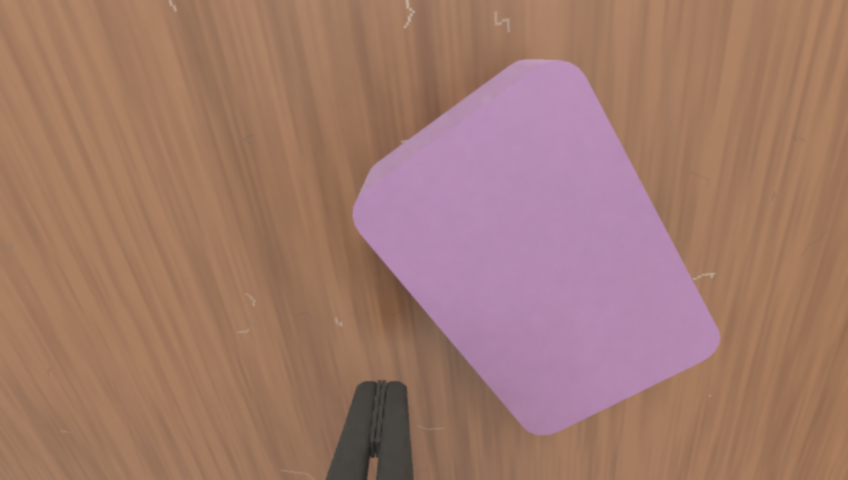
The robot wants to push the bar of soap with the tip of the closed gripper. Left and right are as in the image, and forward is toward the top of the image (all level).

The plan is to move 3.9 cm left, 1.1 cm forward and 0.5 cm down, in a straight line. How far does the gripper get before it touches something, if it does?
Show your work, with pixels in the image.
Path of the gripper's tip: (382, 387) to (232, 340)
Height above the table: 1.4 cm to 0.9 cm
Nothing is in the way.
Answer: All the way

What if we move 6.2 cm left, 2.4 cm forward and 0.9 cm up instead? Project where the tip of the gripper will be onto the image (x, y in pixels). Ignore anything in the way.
(95, 333)

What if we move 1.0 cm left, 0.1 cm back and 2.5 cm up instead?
(325, 479)
